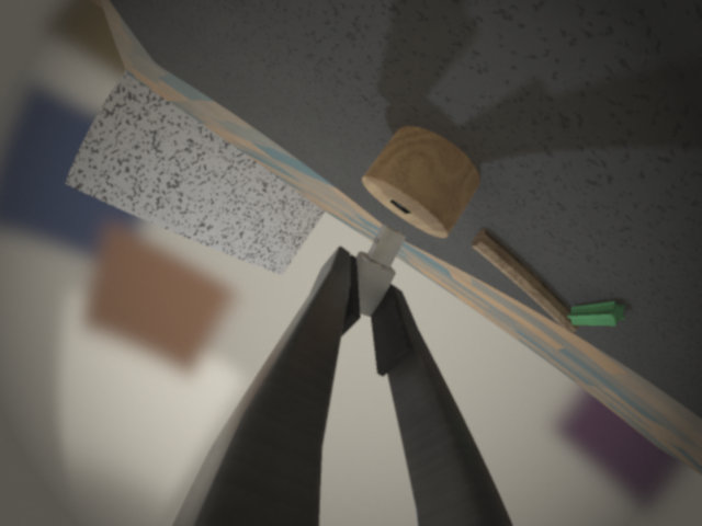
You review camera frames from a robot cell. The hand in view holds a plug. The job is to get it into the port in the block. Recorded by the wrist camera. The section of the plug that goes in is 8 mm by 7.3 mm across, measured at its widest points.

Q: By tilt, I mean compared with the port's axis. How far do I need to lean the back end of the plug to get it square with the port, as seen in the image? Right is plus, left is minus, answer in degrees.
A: -8°
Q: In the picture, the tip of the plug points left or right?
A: left
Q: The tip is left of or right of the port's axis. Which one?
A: Right
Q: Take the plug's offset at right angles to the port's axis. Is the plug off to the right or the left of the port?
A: It's off to the right.
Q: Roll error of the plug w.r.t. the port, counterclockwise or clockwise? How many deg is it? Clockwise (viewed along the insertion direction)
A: Clockwise, 7°
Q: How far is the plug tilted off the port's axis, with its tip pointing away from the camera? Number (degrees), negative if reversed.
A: -8
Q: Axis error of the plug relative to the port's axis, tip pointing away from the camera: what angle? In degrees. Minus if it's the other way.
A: -8
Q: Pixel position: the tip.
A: (393, 229)
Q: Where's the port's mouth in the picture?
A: (400, 206)
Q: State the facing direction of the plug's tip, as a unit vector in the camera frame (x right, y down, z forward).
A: [0.44, -0.88, -0.20]
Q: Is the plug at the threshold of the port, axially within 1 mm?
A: No
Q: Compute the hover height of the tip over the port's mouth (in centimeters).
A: 0.75 cm
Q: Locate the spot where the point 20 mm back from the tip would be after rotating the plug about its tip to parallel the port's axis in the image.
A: (359, 278)
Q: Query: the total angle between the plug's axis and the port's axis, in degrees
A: 11°
